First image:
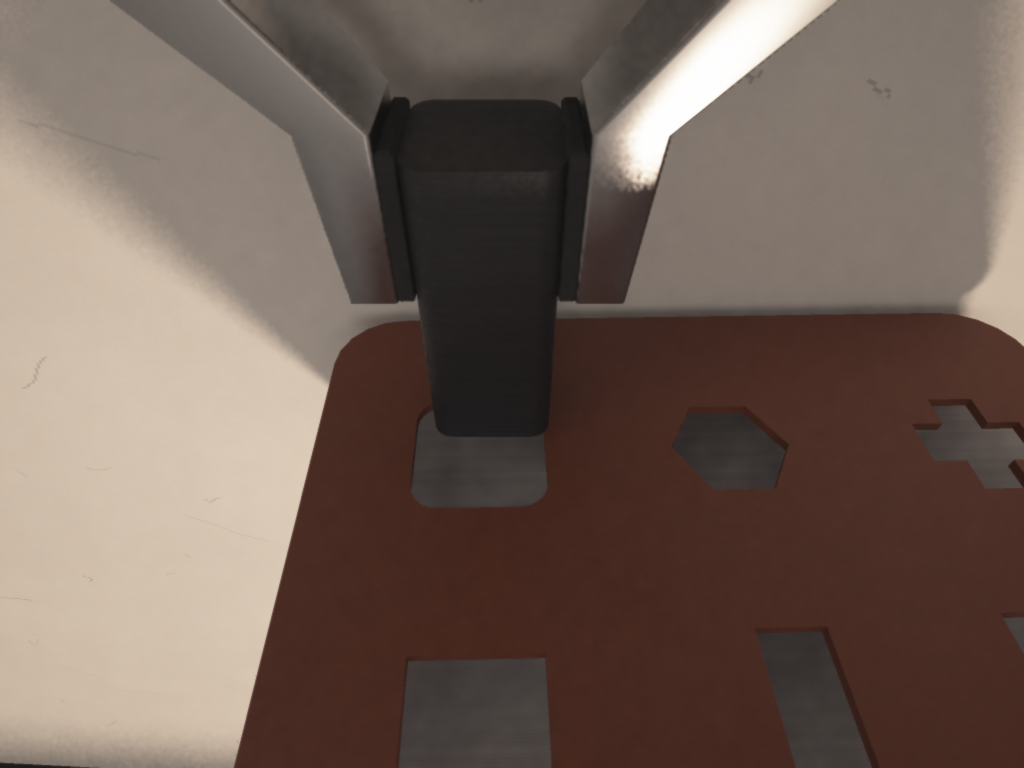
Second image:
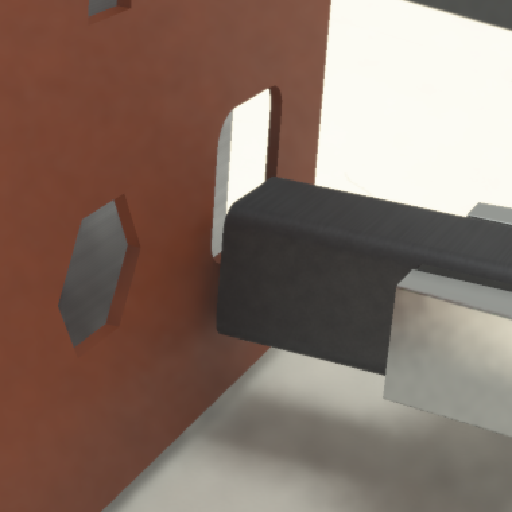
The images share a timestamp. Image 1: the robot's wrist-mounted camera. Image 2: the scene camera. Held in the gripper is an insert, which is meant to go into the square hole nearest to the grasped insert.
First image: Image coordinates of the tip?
(492, 393)
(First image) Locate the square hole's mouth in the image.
(479, 449)
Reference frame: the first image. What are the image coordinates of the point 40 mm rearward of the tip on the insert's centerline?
(485, 169)
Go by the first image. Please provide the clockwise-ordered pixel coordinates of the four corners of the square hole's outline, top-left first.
(419, 401), (541, 399), (549, 505), (407, 508)
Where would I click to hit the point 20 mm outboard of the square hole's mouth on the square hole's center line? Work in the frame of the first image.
(473, 360)
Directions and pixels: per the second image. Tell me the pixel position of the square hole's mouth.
(247, 173)
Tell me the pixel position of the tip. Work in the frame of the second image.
(248, 254)
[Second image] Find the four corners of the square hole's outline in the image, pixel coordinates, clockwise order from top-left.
(219, 117), (284, 79), (272, 222), (209, 272)
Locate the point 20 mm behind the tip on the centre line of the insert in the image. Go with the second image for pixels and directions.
(390, 287)
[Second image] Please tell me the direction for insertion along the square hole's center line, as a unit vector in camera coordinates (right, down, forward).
[-0.91, -0.22, 0.34]
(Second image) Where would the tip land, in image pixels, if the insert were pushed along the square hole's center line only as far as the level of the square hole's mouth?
(236, 251)
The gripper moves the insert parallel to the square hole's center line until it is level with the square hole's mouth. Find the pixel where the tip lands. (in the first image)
(493, 400)
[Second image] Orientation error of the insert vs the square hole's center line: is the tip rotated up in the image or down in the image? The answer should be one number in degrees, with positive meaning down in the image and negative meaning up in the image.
0
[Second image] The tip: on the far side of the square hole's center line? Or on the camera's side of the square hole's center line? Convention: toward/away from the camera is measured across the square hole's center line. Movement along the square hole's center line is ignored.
far side
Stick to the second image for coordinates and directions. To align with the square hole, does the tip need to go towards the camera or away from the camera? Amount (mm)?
towards, 2.0 mm
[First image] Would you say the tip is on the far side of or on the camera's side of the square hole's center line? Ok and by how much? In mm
far side, 10.3 mm
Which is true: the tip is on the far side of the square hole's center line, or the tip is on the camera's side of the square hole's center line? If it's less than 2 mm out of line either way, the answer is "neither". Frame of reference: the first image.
far side
